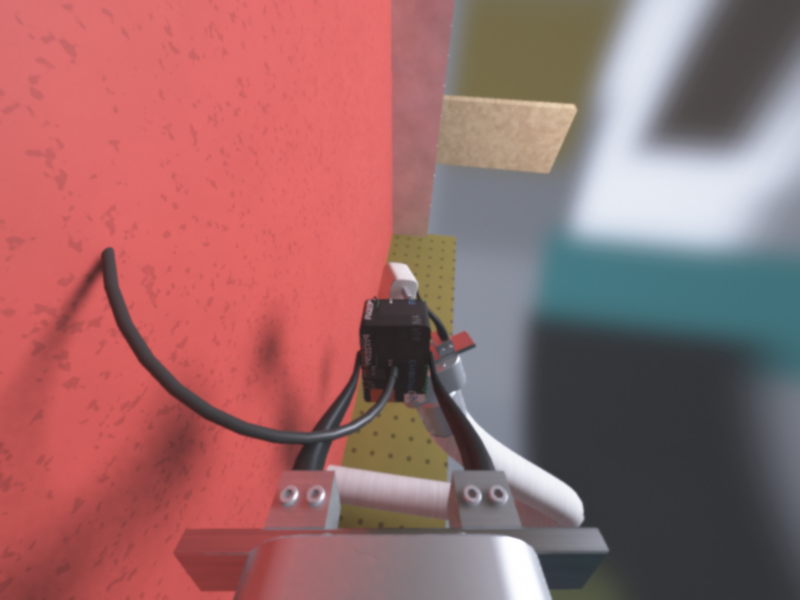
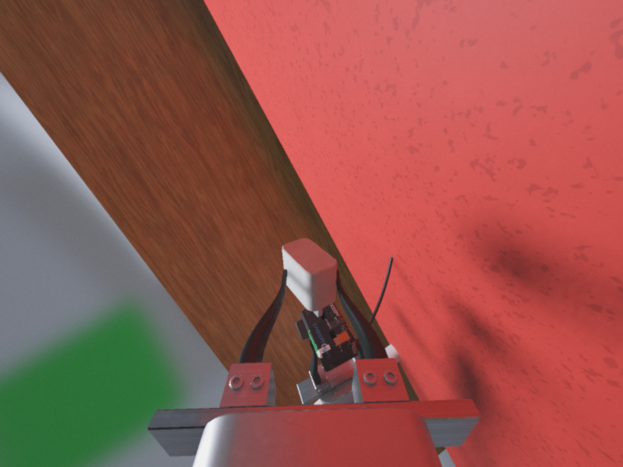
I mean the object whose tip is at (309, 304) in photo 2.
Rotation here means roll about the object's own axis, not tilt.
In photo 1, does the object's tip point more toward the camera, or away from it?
toward

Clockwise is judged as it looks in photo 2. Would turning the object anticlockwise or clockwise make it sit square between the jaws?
clockwise
